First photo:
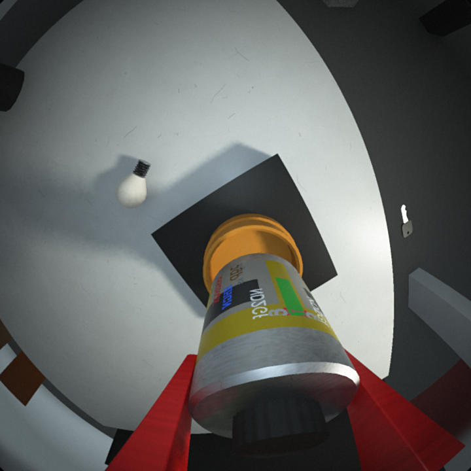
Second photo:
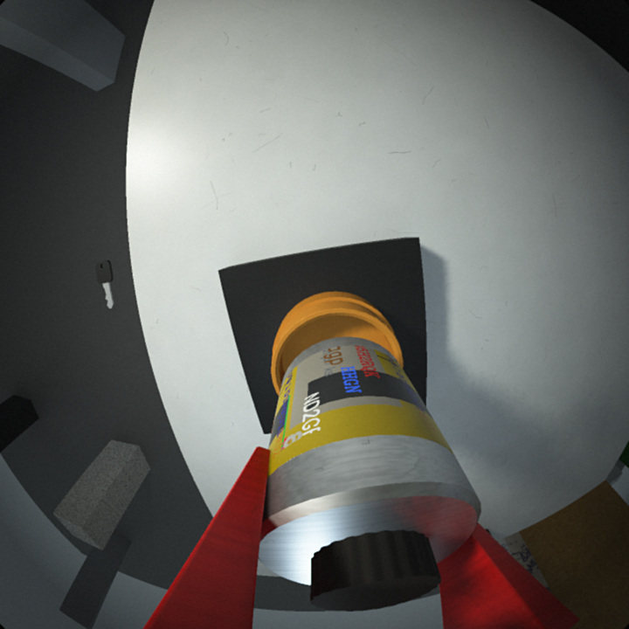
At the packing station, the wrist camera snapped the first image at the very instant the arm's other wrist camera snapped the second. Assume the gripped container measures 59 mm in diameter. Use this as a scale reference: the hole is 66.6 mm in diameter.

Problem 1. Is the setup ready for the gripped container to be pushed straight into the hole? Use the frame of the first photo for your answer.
Yes. It's lined up and straight, so push it straight in.
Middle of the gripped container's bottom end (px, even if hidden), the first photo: (257, 294)
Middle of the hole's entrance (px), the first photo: (253, 274)
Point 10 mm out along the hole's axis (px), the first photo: (254, 281)
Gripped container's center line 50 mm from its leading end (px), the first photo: (267, 353)
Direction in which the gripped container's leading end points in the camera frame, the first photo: [0.00, -0.27, 0.96]
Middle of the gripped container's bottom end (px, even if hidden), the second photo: (343, 393)
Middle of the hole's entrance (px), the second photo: (338, 373)
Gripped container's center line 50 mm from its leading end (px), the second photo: (357, 471)
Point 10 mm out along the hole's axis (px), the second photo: (339, 382)
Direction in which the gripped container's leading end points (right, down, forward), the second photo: [0.00, -0.27, 0.96]
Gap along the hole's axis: 24 mm
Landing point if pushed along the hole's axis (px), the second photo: (339, 370)
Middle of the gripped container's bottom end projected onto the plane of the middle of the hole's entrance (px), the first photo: (254, 277)
